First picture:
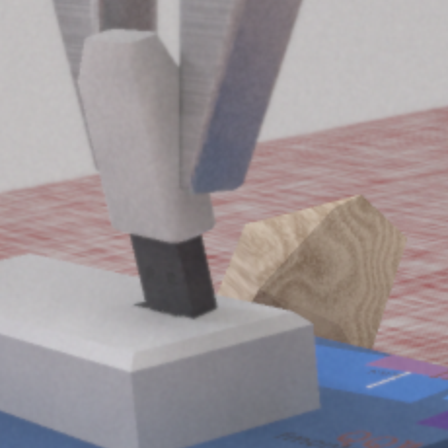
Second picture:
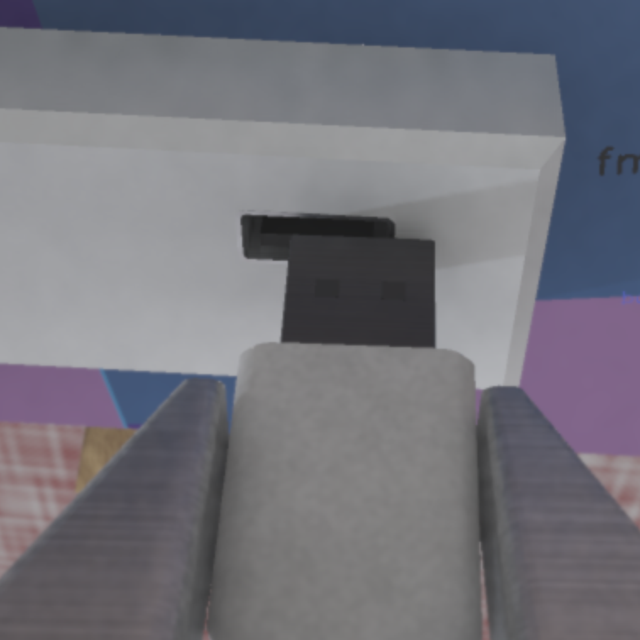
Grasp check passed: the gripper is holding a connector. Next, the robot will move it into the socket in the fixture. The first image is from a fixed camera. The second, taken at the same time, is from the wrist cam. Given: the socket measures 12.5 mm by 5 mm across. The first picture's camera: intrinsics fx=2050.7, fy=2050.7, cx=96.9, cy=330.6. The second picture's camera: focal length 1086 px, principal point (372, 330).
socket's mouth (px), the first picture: (169, 307)
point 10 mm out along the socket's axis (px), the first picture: (162, 238)
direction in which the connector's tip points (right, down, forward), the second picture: [0.03, -0.81, 0.58]
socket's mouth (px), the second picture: (315, 240)
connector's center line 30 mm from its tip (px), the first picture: (135, 103)
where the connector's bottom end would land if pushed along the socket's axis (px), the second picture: (362, 248)
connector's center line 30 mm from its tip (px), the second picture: (346, 591)
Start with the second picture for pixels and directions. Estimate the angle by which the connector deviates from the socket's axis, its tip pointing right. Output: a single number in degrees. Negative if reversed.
-2
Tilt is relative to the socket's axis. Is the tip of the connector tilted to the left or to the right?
The tip is tilted to the left.
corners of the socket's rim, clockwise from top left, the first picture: (131, 305), (159, 298), (208, 309), (179, 316)
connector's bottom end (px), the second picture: (362, 252)
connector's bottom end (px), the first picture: (181, 307)
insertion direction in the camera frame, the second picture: [0.05, -0.71, 0.70]
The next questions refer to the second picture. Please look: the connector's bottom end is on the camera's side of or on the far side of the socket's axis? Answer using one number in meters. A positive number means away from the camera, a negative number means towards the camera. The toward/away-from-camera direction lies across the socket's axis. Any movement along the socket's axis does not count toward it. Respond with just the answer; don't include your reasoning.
0.0003
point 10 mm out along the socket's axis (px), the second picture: (304, 324)
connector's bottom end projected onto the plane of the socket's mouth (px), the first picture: (182, 311)
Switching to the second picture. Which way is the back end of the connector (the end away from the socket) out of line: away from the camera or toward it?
Away from the camera
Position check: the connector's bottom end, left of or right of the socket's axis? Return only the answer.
right
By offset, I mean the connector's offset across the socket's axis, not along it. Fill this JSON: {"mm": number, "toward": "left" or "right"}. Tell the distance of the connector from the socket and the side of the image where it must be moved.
{"mm": 4.1, "toward": "left"}
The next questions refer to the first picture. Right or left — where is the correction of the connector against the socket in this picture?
Left
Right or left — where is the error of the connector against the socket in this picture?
Right
